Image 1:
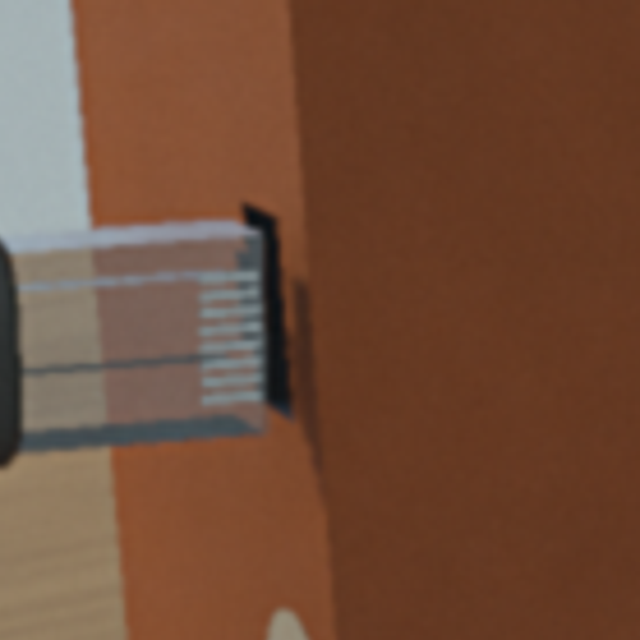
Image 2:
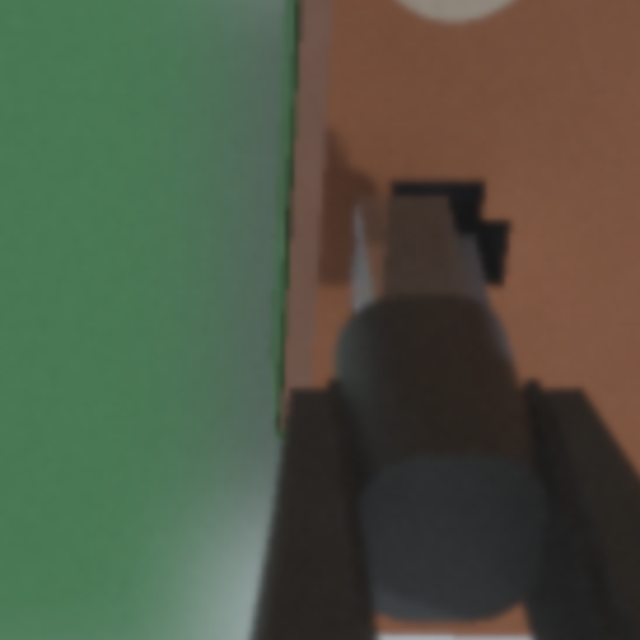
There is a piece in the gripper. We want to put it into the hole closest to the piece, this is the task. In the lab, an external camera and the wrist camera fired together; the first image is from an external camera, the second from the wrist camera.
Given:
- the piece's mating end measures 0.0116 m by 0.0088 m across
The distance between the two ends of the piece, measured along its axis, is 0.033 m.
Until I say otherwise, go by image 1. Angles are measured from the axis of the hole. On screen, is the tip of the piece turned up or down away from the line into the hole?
down
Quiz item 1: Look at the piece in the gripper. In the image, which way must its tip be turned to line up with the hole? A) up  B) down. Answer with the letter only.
A
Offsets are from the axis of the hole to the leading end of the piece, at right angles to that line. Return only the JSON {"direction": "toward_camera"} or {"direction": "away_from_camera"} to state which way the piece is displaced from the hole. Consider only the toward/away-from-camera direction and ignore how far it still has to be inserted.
{"direction": "toward_camera"}
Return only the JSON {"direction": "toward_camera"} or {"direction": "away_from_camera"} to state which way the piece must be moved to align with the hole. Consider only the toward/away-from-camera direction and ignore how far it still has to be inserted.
{"direction": "away_from_camera"}
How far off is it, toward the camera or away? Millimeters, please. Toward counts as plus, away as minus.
+2.8 mm
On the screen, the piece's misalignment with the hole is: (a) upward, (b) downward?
(b) downward
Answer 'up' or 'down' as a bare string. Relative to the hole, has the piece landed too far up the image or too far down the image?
down
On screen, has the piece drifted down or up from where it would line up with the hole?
Down
